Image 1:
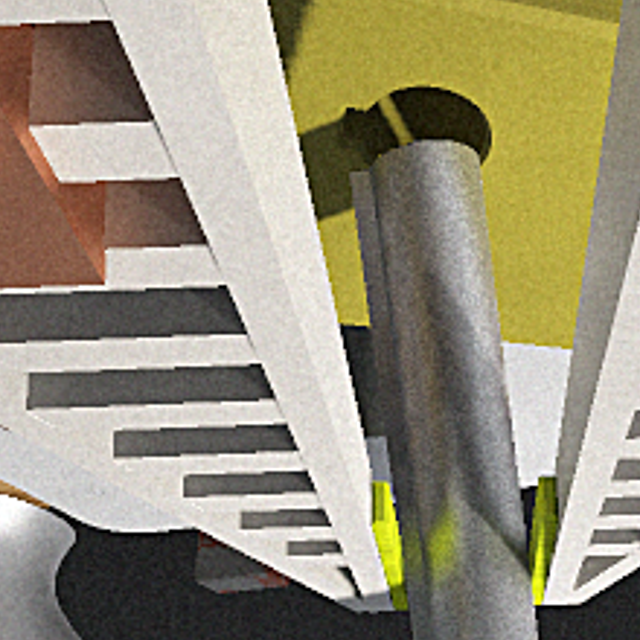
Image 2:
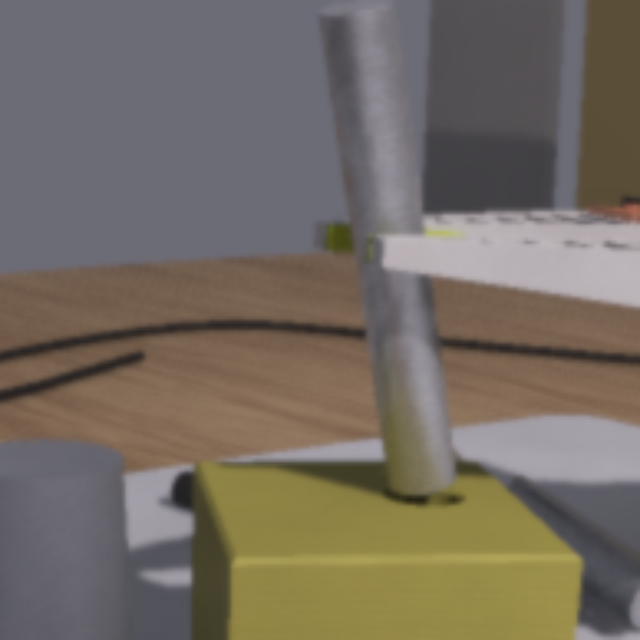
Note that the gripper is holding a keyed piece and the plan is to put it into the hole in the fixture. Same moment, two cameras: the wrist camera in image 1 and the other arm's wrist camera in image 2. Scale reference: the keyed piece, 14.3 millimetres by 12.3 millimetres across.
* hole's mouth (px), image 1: (424,140)
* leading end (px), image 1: (423,167)
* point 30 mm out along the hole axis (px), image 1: (428,398)
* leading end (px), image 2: (422,480)
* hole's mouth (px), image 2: (423,495)
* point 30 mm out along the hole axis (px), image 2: (432,328)
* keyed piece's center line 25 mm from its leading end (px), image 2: (404,350)
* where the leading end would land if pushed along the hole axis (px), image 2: (421,495)
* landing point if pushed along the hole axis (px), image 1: (423,144)
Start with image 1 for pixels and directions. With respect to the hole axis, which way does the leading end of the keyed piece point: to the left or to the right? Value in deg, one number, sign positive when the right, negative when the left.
-6.8
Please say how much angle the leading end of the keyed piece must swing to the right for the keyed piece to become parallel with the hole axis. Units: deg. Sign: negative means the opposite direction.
6.8
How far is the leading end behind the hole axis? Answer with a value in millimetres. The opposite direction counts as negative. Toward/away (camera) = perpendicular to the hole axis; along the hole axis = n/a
0.5
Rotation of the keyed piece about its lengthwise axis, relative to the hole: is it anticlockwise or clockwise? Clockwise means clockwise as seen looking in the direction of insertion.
anticlockwise
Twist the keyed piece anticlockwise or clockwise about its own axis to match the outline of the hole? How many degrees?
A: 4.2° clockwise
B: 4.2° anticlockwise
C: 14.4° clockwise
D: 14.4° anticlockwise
C
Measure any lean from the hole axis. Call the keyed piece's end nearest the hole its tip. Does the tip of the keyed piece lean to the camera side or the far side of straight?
It leans to the camera side, by 14.1°.
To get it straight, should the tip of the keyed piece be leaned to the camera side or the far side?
Lean it 14.1° to the far side.
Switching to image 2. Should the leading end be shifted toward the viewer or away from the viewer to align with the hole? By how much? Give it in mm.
0.2 mm away
